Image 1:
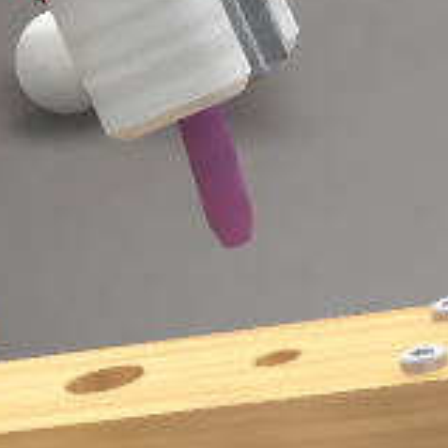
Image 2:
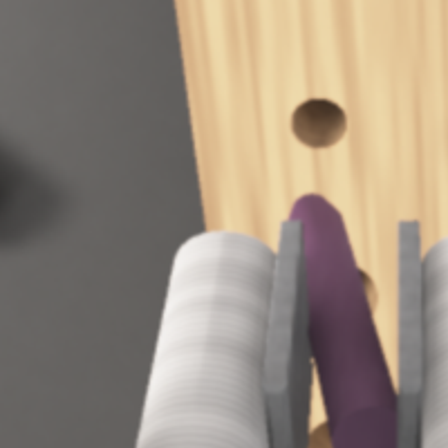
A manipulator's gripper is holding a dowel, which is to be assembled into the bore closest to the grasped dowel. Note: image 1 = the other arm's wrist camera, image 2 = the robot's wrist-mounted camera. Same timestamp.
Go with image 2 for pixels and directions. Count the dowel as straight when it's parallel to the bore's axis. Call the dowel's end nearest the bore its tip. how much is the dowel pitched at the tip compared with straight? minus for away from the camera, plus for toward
-2°
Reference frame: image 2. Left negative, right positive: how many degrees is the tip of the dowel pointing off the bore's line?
-11°
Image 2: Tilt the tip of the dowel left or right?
Right
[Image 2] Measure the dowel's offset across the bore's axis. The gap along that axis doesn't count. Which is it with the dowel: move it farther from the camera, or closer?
Move it closer to the camera, 1.8 mm.
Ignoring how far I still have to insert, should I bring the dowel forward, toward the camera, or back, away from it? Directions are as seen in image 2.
I should bring it forward.
